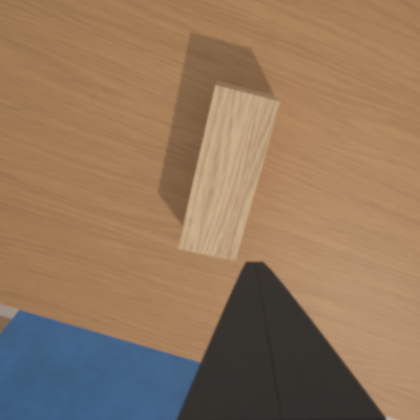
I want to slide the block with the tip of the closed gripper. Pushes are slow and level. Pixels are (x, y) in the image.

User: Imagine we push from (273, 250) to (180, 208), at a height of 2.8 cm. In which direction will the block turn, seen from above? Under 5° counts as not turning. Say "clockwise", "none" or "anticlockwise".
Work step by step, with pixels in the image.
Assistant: In the image, it goes mostly left.
The center of mass is at (226, 171).
The push's line passes below the center of mass.
Pushing left, below the center of mass, turns it clockwise.
Answer: clockwise
